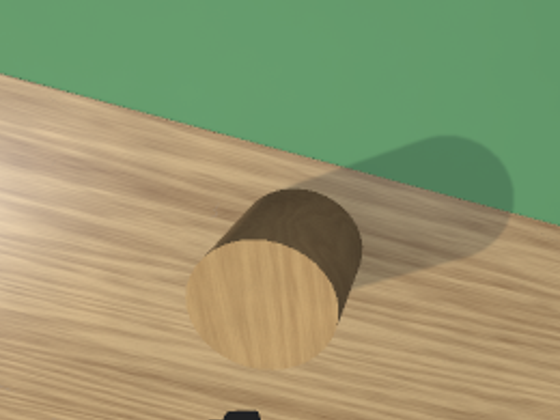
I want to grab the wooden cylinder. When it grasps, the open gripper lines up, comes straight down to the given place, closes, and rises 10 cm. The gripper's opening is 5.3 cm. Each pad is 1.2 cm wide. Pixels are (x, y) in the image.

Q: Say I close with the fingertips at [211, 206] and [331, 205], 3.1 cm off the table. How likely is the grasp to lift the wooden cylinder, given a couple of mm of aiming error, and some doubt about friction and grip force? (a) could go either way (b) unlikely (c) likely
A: b
